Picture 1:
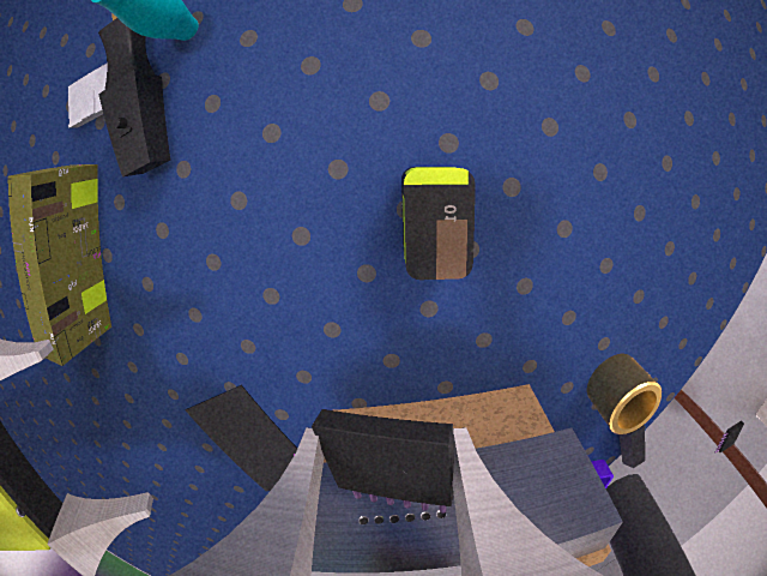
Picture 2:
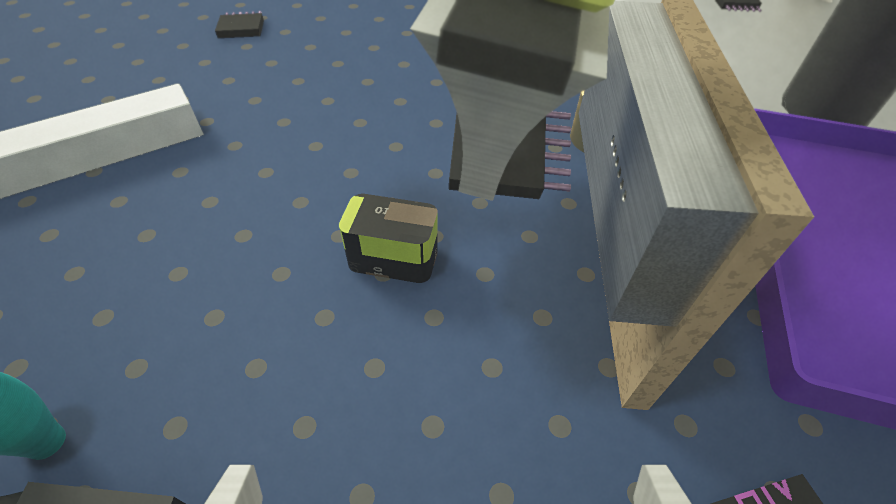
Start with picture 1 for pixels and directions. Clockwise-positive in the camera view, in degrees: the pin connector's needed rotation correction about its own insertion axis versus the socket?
-17°
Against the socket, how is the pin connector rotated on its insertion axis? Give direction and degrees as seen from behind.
Clockwise 17°
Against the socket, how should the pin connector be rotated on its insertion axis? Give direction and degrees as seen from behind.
Anticlockwise 17°
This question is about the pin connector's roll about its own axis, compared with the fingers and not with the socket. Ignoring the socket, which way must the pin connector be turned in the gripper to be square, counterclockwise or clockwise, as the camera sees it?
It must be turned counterclockwise in the gripper.
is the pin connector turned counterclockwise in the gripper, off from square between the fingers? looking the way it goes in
no
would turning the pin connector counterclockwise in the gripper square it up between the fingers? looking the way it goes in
yes
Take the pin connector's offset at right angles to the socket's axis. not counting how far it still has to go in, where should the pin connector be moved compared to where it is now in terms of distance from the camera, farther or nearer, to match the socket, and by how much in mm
farther, 4.0 mm
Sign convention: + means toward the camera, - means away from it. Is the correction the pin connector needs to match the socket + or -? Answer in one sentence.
The correction is -.
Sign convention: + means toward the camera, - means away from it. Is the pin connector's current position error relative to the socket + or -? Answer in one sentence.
The error is +.
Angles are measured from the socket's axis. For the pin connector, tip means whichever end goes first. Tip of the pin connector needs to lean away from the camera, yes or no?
No
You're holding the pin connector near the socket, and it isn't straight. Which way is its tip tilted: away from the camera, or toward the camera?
away
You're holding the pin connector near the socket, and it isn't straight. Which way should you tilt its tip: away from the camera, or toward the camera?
toward
